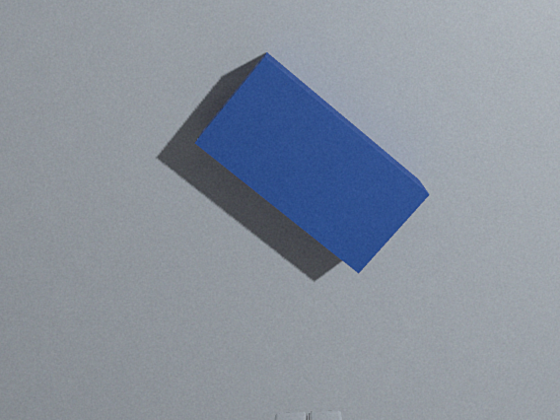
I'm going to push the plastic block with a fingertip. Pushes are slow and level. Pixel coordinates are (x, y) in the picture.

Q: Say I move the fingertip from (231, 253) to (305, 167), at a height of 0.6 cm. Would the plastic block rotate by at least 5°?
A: No.
